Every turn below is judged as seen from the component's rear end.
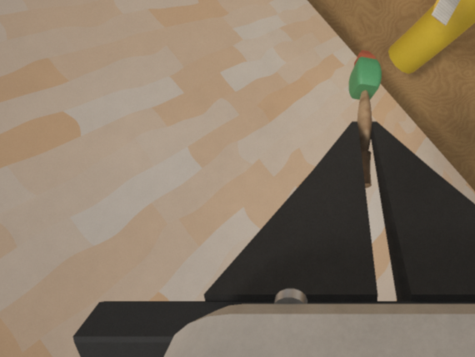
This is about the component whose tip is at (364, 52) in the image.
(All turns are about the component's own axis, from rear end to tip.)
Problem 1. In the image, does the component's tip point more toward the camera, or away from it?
Away

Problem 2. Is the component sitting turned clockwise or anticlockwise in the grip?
Clockwise
